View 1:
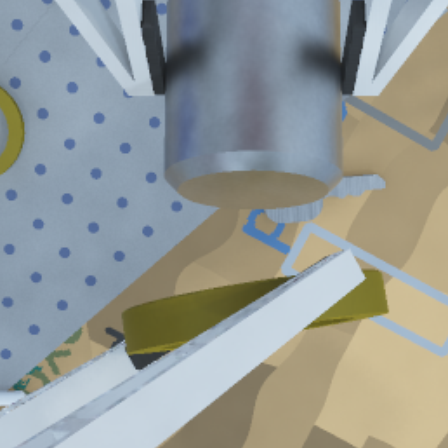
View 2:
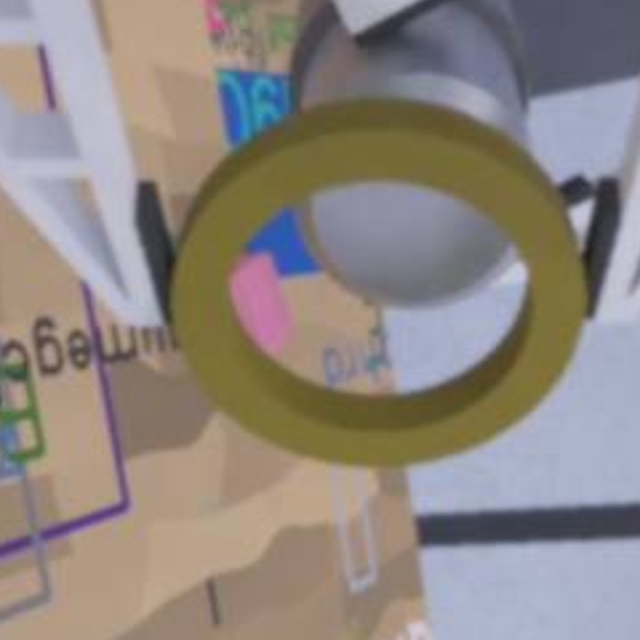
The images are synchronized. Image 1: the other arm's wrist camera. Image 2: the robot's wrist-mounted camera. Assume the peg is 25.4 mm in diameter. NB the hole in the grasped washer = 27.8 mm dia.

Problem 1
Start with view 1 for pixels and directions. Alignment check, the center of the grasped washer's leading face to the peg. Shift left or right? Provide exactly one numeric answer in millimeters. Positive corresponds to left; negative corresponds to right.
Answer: 0
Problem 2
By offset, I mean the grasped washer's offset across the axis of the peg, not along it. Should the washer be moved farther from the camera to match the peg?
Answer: No
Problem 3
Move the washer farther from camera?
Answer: No
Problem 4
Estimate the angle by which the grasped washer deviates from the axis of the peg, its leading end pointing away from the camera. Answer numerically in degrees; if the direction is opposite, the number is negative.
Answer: -4
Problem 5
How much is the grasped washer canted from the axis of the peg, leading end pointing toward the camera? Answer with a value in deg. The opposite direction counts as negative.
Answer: +4
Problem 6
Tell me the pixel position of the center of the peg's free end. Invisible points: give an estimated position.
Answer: (253, 191)
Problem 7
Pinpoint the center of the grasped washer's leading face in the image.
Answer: (251, 293)
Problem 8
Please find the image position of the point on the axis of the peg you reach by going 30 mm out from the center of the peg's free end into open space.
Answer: (253, 407)
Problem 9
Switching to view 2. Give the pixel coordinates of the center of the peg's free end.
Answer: (417, 205)
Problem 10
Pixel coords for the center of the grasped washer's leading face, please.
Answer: (378, 279)
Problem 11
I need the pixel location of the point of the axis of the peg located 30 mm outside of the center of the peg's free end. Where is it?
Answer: (428, 345)
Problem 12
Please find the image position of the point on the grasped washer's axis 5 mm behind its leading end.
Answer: (379, 311)
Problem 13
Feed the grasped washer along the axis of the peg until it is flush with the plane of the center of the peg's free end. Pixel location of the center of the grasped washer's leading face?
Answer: (377, 221)
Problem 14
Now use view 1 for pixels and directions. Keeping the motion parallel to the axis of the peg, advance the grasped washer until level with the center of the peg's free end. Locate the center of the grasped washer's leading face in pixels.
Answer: (251, 199)
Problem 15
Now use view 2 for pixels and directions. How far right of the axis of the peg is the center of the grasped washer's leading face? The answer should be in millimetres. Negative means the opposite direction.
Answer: -4
